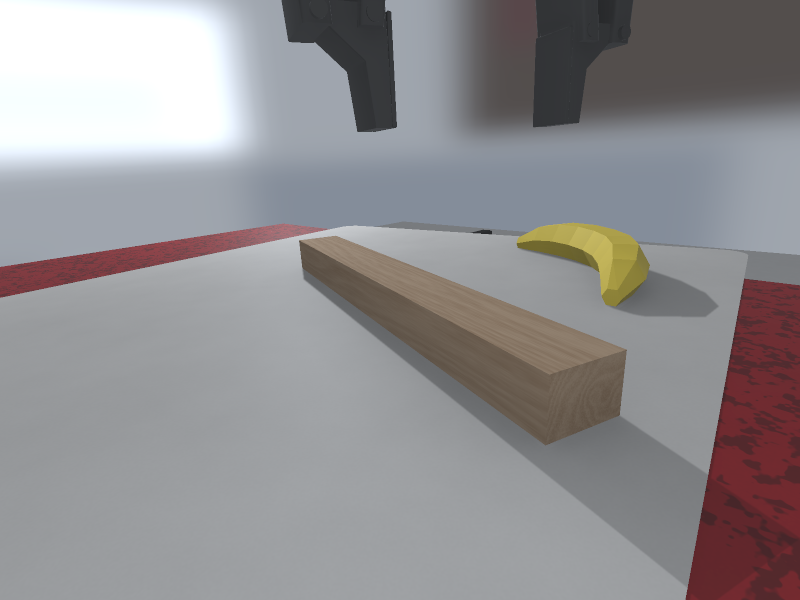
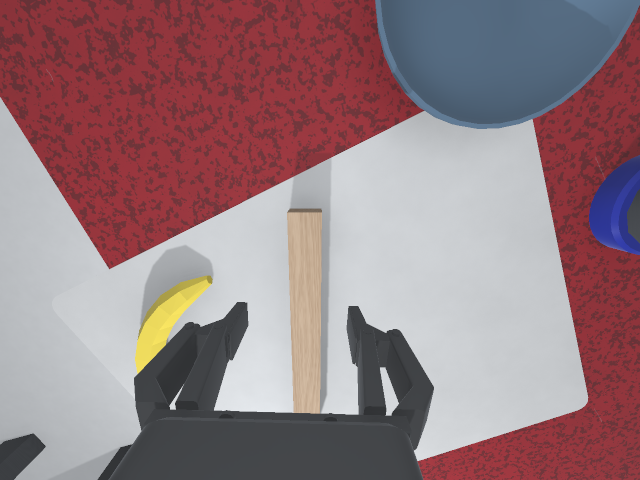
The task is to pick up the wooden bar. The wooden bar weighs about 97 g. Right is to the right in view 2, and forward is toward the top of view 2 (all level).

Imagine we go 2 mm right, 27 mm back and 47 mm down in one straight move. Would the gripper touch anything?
No.
